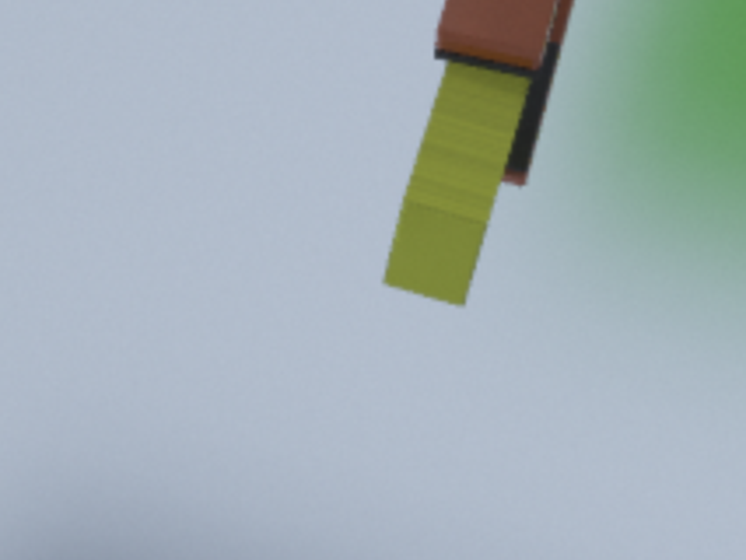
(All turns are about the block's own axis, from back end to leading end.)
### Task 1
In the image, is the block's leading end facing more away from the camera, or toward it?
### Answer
Toward
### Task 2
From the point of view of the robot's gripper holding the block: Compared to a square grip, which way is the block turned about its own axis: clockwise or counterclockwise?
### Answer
Counterclockwise
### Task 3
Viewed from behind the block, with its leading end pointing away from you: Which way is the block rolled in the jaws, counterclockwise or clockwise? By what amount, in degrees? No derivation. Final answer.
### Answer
6 degrees counterclockwise
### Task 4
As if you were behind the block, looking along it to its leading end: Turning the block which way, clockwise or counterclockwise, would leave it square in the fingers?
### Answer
Clockwise
